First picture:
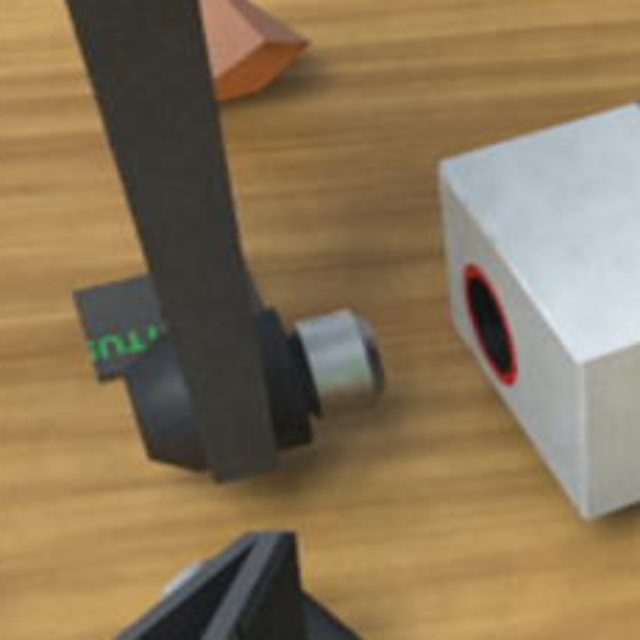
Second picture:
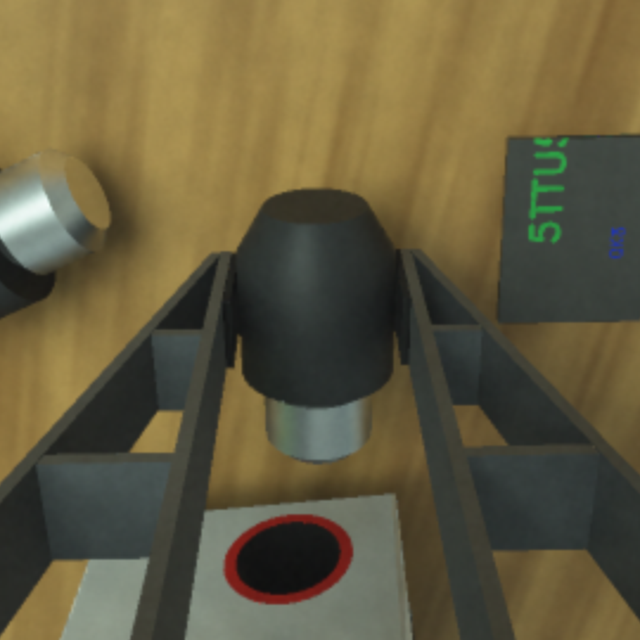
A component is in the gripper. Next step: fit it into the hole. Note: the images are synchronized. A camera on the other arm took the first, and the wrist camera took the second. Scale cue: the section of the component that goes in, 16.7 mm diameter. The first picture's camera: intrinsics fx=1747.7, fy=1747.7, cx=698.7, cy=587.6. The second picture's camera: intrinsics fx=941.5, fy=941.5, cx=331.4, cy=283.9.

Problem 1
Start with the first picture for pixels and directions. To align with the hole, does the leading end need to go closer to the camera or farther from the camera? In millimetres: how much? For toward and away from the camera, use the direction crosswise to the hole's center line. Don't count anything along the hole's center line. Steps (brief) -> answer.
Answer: The first picture: leading end at (375, 354), hole at (489, 325)
The second picture: leading end at (319, 442), hole at (288, 556)
Let g be the gap along the axis, d the offset away from the first picture's camera, and s the offset downward in the first picture
s ≈ -1.4 mm
In the first picture it looks 19.7 mm out along the axis: 0.96 g + 0.27 d = 19.7
In the second picture it looks 8.0 mm across the axis (right is positive): 0.83 d - 0.56 s = 8.0
Solving: g = 18.1 mm, d = 8.7 mm
So: 8.7 mm closer
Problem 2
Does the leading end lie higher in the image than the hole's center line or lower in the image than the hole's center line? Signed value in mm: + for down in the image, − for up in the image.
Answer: -1.4
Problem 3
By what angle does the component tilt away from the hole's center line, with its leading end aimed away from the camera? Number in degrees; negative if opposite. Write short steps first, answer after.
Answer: If it were straight, the component would be seen about 78° from end-on
It's seen about 83° from end-on
Its rear end leans 83 - 78 = 5° farther from the camera, so its leading end points closer to the camera
So: -5
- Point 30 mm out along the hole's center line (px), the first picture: (319, 382)
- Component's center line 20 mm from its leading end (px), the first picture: (257, 384)
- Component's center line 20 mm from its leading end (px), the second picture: (317, 330)
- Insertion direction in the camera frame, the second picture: [0.12, 0.90, 0.42]
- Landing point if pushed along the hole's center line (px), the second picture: (332, 531)
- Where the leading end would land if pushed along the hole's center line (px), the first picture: (473, 322)
